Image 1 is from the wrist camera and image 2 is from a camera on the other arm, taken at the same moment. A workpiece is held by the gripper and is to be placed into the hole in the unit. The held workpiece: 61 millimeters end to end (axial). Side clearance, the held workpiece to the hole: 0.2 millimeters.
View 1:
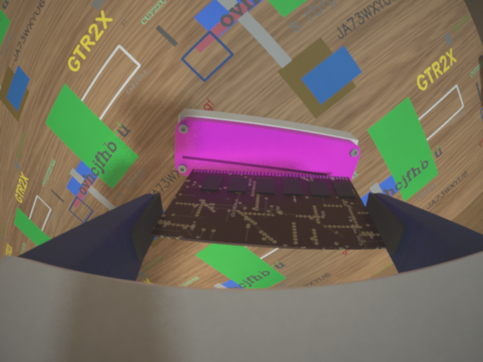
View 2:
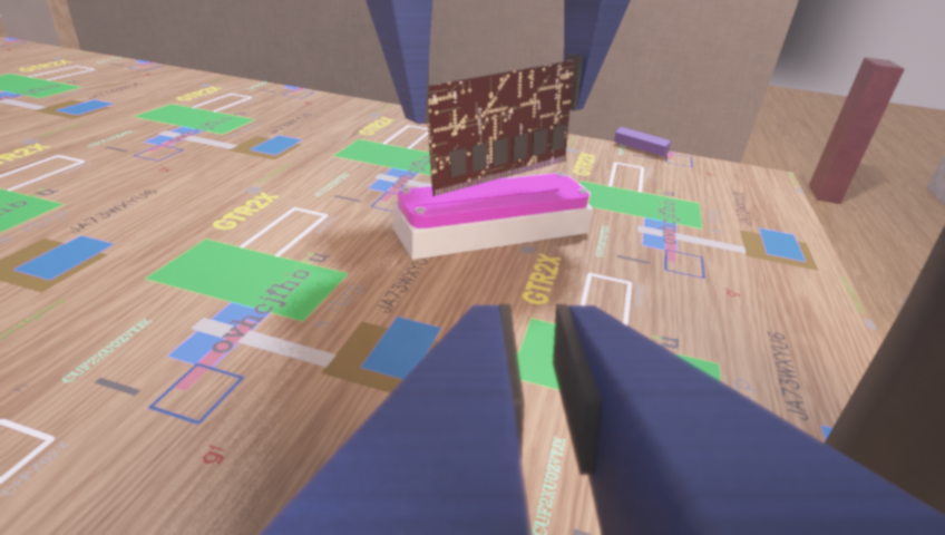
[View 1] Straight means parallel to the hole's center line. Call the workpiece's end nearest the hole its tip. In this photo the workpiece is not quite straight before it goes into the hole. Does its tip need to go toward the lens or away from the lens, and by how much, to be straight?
Toward the lens, 2.3°

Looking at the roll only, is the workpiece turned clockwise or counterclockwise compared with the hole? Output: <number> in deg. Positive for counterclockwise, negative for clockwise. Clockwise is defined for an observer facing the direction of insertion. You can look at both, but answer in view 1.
+7.4

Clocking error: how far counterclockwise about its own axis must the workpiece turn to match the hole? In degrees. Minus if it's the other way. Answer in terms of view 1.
-7.4

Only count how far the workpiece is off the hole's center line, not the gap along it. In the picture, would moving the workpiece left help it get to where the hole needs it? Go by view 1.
Yes

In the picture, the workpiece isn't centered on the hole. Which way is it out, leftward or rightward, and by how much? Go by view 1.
Rightward, 7.8 mm

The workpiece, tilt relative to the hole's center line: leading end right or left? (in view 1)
right

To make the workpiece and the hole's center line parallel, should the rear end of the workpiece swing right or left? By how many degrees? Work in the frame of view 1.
5.1° right
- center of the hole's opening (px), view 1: (256, 165)
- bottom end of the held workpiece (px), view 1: (271, 173)
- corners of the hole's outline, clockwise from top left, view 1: (185, 156), (324, 173), (323, 176), (185, 158)
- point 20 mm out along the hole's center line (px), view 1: (258, 181)
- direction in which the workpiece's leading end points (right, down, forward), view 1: [0.11, -0.45, 0.88]
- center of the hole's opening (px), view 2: (490, 197)
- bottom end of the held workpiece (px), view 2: (502, 177)
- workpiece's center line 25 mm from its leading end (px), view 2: (503, 137)
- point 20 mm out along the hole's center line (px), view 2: (493, 166)
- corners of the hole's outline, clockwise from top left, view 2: (418, 204), (554, 189), (555, 190), (419, 206)
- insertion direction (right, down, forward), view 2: [-0.08, 0.84, 0.53]
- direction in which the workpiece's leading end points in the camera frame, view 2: [0.02, 0.83, 0.55]
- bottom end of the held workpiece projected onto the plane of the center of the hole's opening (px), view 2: (500, 195)
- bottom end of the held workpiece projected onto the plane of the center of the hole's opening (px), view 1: (269, 165)

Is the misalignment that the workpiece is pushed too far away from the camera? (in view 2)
Yes

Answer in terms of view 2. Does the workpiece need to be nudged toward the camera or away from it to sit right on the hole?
Toward it
